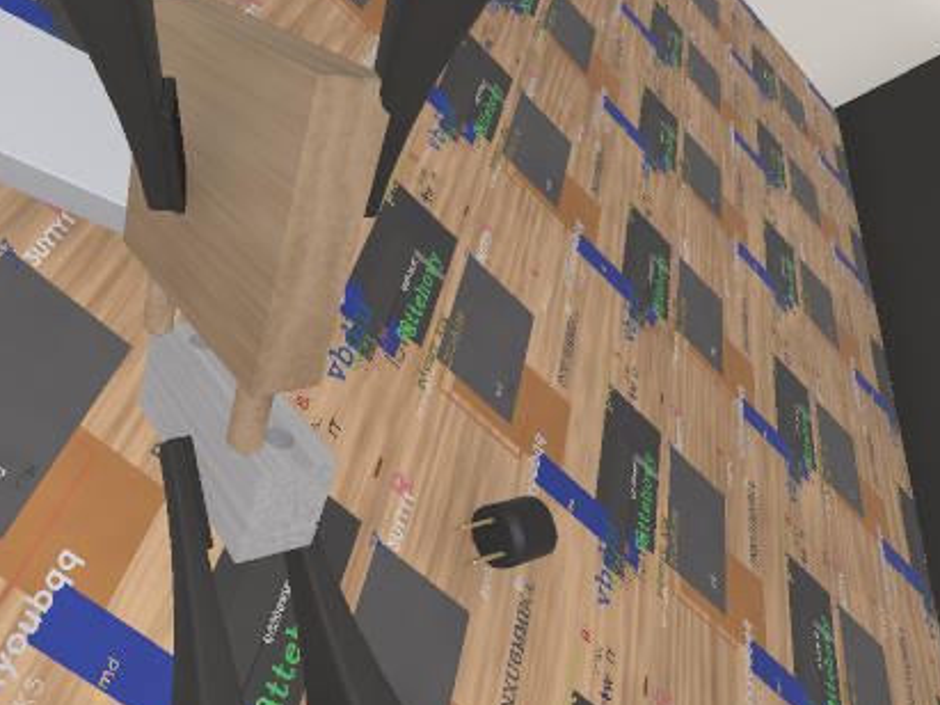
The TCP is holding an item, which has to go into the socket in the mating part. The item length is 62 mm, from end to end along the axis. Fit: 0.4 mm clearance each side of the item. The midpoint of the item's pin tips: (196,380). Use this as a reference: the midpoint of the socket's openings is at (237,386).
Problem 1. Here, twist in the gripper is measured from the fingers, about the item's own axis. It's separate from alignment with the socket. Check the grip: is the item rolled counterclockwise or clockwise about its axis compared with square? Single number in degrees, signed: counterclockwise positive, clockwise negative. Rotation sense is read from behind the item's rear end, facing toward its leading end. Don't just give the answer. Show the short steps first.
Across its leading end, its midline runs from (182,383) to (211,378)
Square in the fingers, that would run from (180,378) to (212,383)
So it's rolled about 30° counterclockwise
=> +30
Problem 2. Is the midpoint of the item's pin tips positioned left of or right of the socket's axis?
left
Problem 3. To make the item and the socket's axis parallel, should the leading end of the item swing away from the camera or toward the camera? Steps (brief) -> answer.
If it were straight, the item would be seen about 57° from end-on
It's seen about 56° from end-on
Its rear end leans 57 - 56 = 1° toward the camera, so its leading end points away from the camera
=> toward
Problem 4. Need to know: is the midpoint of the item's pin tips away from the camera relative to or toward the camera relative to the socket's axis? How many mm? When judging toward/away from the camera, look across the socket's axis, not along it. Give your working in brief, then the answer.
Leading end at (196,380), socket at (237,386)
Gap along the axis ≈ 15.5 mm
Pushed straight in, it lands at (181,448)
Its miss has a component of 73.4 px toward the camera
Scale that way ≈ 2.83 px/mm
Offset = 73.4 / 2.83 = 25.9 mm
=> 25.9 mm toward
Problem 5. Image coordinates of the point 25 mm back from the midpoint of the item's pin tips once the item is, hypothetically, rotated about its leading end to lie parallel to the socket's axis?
(224,257)
